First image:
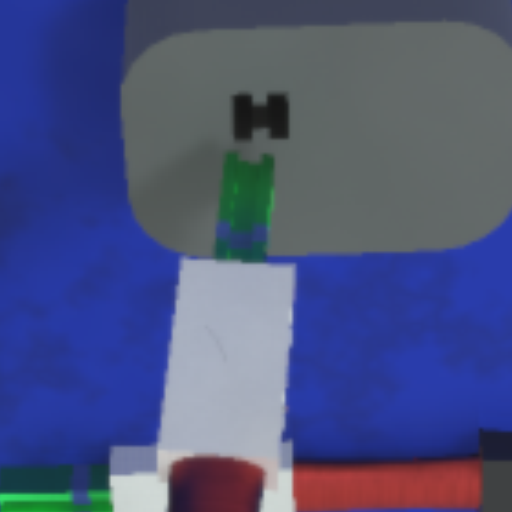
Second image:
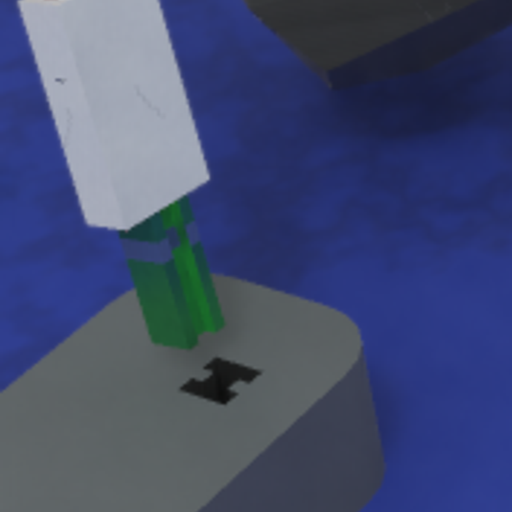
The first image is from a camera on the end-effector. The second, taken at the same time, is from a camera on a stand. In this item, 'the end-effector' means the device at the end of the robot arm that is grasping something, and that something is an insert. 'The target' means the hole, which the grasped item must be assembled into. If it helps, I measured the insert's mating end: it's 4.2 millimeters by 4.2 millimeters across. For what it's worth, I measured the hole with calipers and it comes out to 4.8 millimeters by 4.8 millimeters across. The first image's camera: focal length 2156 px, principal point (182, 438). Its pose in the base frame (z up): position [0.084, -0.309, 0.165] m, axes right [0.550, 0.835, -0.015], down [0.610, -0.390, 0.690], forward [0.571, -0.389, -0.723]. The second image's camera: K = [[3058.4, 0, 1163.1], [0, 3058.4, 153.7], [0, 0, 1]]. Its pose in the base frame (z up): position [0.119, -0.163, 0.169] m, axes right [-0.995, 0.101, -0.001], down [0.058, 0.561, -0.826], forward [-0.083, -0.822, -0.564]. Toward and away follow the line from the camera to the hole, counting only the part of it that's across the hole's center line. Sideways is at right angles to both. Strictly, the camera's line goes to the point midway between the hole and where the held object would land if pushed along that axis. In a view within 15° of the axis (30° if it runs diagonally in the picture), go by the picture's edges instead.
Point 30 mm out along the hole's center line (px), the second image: (151, 69)
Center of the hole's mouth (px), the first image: (260, 116)
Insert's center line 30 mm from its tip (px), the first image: (219, 456)
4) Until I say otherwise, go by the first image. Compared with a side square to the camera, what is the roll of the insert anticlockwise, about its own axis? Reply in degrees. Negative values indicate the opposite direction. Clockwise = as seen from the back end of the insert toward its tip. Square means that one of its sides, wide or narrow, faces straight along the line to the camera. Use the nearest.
3.3
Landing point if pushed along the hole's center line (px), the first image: (249, 149)
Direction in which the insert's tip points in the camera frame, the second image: [0.13, 0.90, 0.42]
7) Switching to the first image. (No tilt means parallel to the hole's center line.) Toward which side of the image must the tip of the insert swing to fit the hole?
Left
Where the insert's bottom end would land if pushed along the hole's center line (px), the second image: (195, 363)
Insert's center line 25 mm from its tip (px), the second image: (105, 54)
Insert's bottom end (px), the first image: (249, 169)
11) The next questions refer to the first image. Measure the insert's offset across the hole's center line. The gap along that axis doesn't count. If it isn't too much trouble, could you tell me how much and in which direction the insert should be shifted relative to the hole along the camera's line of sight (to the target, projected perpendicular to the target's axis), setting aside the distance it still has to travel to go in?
3.4 mm toward the camera
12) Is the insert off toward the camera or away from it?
away
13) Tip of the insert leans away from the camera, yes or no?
No
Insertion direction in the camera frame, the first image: [0.01, -0.69, 0.72]
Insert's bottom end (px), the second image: (189, 335)
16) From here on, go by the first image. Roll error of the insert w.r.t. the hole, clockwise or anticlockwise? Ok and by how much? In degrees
Clockwise, 3.2°
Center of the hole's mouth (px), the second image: (220, 380)
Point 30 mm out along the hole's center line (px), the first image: (264, 350)
